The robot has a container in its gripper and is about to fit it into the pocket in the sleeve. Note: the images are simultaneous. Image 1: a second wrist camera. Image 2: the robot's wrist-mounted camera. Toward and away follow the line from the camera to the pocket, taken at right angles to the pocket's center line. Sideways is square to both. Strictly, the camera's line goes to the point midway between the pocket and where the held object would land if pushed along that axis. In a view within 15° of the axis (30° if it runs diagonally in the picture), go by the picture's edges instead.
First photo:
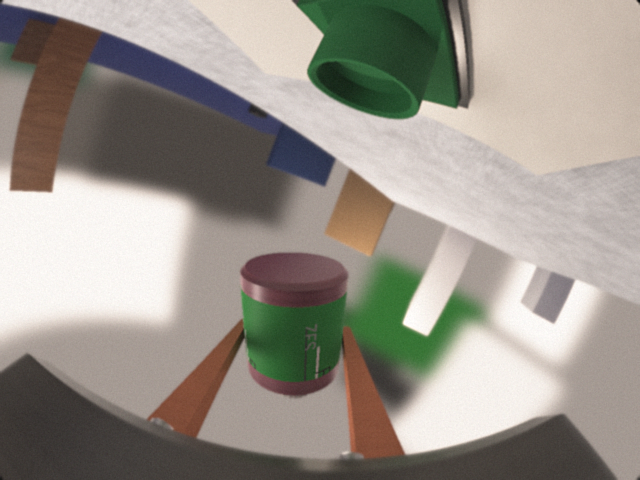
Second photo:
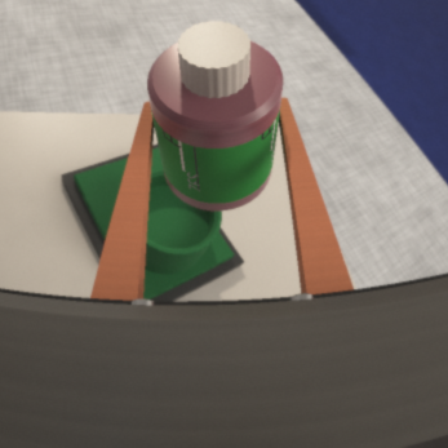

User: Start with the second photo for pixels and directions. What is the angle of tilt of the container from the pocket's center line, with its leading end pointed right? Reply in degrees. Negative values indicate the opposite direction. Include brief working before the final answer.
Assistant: Leading end at (217, 166)
50 mm back along its center line: (215, 77)
If it were straight, that would be at (263, 80)
The difference has a component of 44.6 px left
At about 3.16 px/mm, that's 44.6 / 3.16 = 14.1 mm
Its tail end leans asin(14.1 / 50) = 16° that way, so its leading end points right
So: 16
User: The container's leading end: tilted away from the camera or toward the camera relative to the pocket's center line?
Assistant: away
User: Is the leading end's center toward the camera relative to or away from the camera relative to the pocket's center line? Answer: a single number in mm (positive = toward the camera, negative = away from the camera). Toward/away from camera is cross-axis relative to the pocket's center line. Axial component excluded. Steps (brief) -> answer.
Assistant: The second photo: leading end at (217, 166), pocket at (174, 208)
The first photo: leading end at (294, 264), pocket at (361, 92)
Let g be the gap along the axis, d the offset away from the second photo's camera, and s the offset to the right in the second photo
s ≈ 9.2 mm
In the second photo it looks 22.7 mm out along the axis: 0.51 g + 0.86 d - 0.03 s = 22.7
In the first photo it looks 66.6 mm out along the axis: 0.91 g + 0.38 d - 0.15 s = 66.6
Solving: g = 84.5 mm, d = -23.4 mm
So: 23.4
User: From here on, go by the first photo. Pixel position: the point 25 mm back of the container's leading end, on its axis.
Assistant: (293, 319)
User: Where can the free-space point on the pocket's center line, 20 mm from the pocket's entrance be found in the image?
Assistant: (348, 127)
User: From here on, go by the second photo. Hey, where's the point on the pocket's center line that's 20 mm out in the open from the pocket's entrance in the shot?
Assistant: (182, 192)
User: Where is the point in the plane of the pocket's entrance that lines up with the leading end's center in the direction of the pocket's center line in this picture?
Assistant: (173, 246)
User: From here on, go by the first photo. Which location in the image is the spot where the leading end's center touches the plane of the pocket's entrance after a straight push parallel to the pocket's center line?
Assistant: (370, 70)
